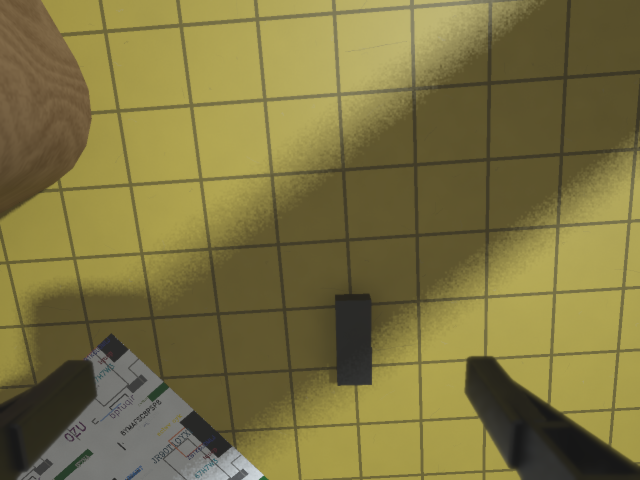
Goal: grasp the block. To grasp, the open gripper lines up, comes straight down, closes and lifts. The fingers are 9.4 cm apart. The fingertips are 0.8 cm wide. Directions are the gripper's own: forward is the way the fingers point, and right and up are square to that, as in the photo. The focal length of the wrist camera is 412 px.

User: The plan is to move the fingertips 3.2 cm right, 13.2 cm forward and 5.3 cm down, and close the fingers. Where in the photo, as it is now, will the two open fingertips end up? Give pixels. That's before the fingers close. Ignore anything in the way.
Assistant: (281, 340) and (439, 338)

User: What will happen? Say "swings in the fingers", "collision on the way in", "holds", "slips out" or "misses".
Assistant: holds

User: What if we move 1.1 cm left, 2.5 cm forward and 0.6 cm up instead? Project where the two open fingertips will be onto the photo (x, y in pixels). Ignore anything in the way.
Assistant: (102, 320) and (404, 316)

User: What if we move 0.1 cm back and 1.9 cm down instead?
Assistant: (100, 448) and (460, 445)

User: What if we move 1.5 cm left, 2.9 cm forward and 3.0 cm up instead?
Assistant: (87, 241) and (391, 237)
